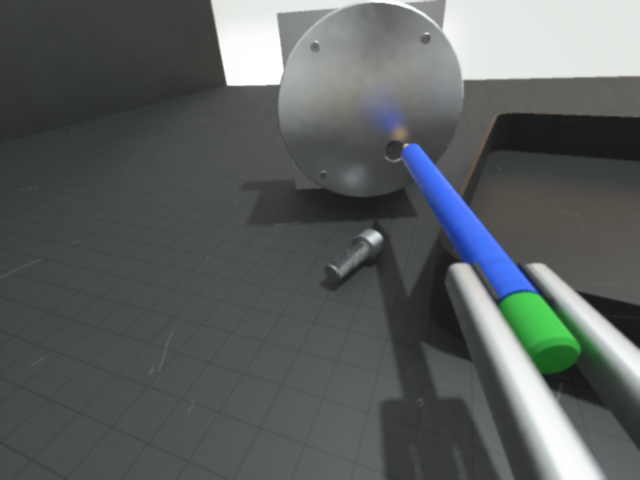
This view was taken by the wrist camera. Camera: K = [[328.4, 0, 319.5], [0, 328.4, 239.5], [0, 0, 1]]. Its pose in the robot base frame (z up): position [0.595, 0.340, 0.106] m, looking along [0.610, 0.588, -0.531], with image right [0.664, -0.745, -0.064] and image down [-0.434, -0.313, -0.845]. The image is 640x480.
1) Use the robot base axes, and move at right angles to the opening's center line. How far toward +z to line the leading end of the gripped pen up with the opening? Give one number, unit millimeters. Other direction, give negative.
-3.9
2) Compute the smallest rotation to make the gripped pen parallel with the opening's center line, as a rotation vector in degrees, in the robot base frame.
[0, 0, 0]
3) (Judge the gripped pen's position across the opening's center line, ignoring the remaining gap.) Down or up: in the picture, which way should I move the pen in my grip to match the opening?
down
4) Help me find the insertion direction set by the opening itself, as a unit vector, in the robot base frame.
[0.76, 0.65, 0.00]
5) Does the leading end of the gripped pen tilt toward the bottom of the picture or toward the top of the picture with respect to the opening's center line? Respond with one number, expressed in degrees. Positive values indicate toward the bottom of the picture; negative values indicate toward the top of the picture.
0.0
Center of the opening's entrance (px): (394, 150)
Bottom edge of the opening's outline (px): (393, 160)
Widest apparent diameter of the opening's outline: 21 px
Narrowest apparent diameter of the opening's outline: 19 px
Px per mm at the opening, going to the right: 1.7
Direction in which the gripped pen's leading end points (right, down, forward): [0.02, -0.53, 0.85]
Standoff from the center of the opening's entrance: 1.4 mm
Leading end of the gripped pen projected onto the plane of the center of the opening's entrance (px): (404, 143)
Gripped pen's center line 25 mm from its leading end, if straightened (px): (414, 158)
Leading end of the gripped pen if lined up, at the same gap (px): (395, 151)
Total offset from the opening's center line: 6.5 mm
